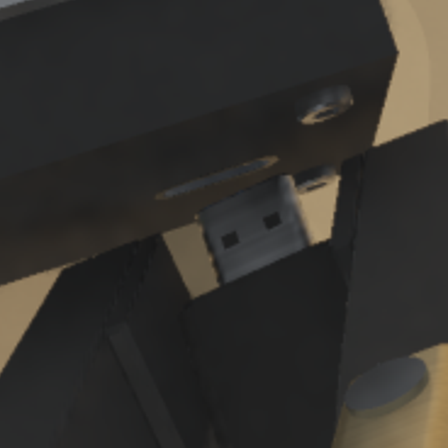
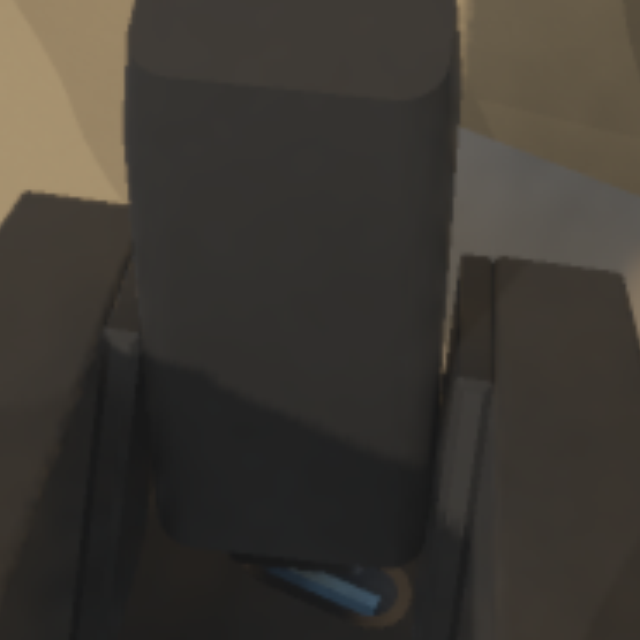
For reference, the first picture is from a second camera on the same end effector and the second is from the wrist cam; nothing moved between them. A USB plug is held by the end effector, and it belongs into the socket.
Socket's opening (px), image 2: [325, 571]
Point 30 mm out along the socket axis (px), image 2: [369, 238]
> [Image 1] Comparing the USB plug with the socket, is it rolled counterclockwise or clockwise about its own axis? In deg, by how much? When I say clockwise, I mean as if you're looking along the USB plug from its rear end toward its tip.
Counterclockwise, 18 degrees
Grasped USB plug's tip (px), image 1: [242, 194]
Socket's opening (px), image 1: [216, 177]
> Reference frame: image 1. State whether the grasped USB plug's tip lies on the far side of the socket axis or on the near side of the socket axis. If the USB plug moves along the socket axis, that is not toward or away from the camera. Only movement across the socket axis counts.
Near side
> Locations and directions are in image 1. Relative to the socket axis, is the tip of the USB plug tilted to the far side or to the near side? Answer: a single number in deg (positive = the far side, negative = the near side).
6
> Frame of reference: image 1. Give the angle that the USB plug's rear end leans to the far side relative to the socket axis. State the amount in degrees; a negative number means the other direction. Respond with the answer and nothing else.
-6
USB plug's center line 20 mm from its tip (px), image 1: [329, 443]
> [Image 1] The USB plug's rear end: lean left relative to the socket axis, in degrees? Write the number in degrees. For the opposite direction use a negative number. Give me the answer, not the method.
-2
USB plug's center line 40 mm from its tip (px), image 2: [294, 133]
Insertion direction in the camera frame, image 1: [-0.32, -0.88, 0.36]
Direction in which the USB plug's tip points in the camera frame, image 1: [-0.35, -0.82, 0.45]
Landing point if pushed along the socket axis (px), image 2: [295, 570]
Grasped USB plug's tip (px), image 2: [297, 551]
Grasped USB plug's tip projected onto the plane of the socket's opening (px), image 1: [235, 169]
